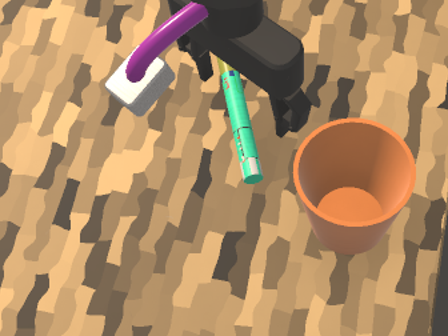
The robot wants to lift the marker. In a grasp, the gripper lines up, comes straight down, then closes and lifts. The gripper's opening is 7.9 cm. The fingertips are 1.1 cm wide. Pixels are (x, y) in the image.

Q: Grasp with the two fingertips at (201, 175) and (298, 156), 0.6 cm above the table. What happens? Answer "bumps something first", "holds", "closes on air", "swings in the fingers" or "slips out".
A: holds
